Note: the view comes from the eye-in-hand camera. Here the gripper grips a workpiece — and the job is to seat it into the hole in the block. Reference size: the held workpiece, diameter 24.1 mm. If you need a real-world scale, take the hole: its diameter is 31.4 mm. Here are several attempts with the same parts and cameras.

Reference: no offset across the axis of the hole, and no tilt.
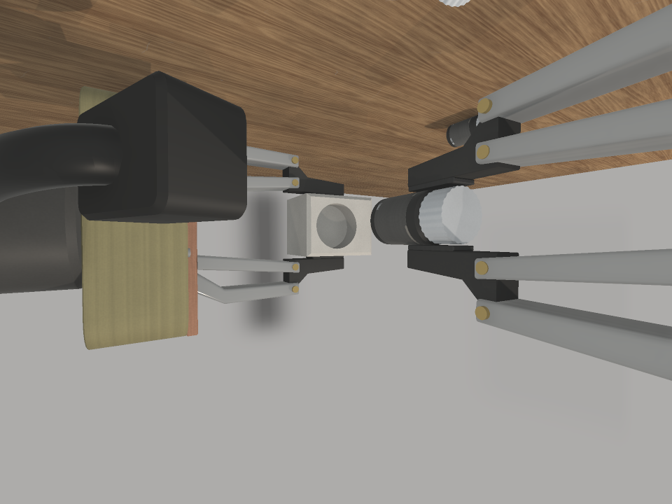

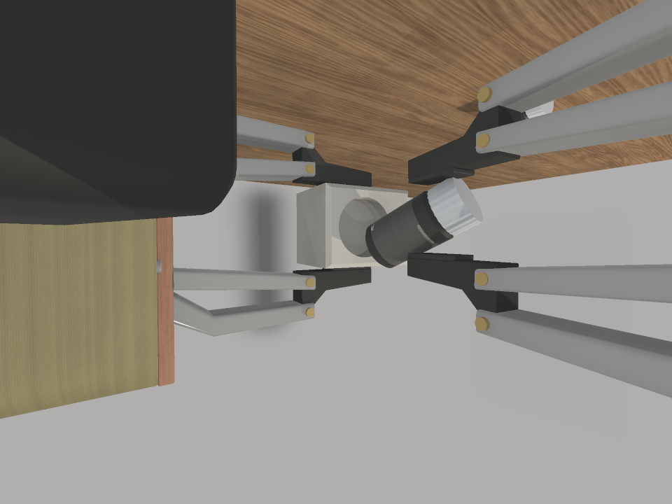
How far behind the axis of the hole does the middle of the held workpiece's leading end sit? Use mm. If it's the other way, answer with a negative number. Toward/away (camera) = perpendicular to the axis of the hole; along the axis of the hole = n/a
3.6

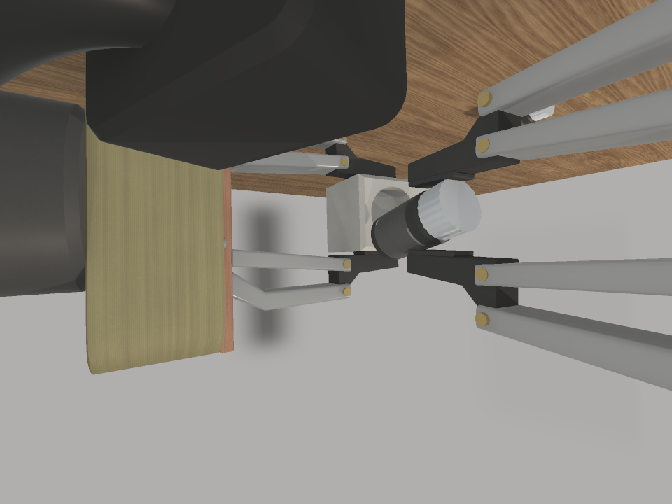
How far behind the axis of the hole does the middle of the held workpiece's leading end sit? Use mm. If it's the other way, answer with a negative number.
-13.6

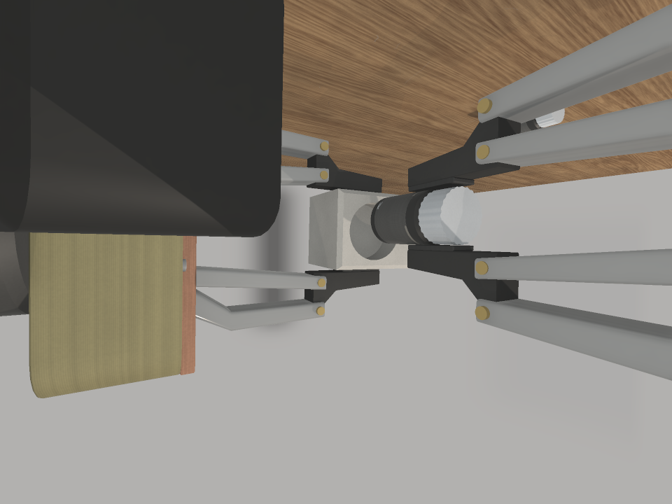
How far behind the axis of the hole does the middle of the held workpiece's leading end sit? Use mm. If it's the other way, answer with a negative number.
3.7

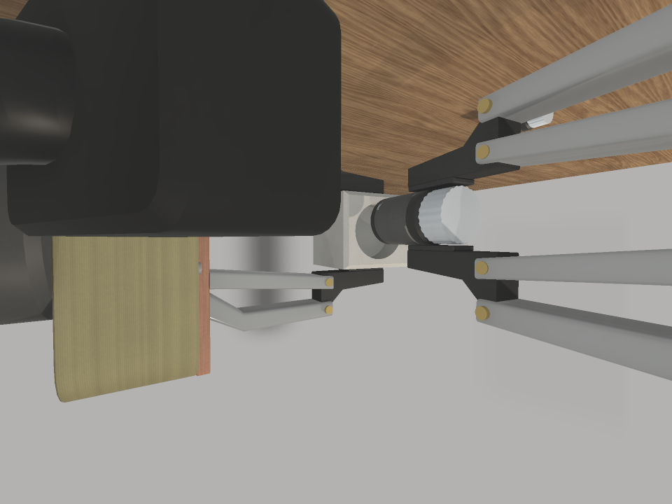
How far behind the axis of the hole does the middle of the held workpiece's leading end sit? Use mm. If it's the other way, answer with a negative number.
-1.7

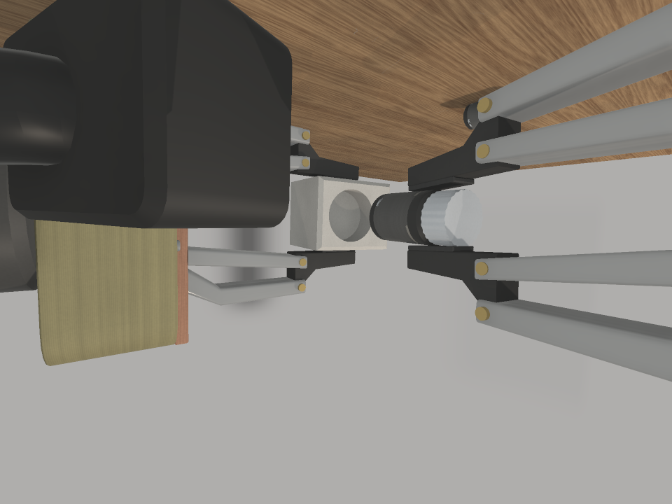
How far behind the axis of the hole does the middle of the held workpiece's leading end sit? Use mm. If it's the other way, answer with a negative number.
3.1

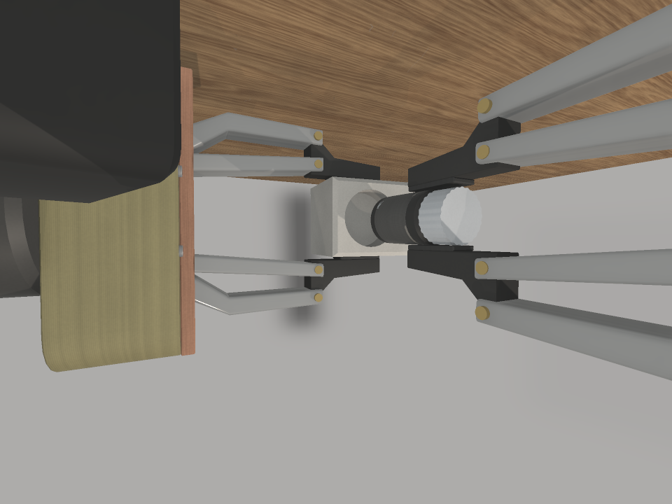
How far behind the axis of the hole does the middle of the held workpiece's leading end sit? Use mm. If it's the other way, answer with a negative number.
5.3

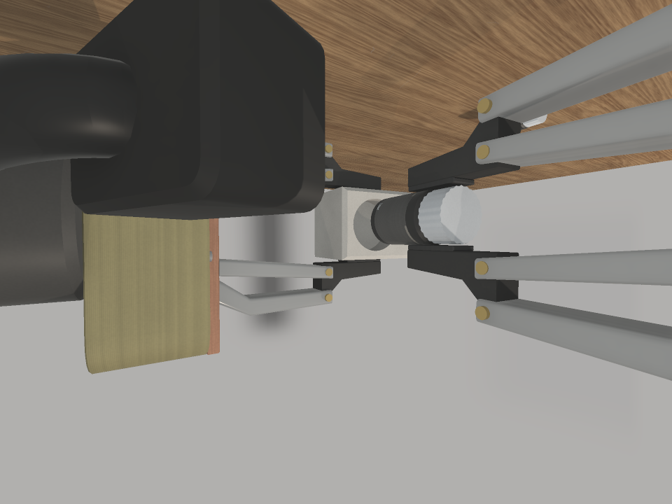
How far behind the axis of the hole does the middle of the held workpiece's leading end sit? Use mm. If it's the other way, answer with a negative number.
-6.8
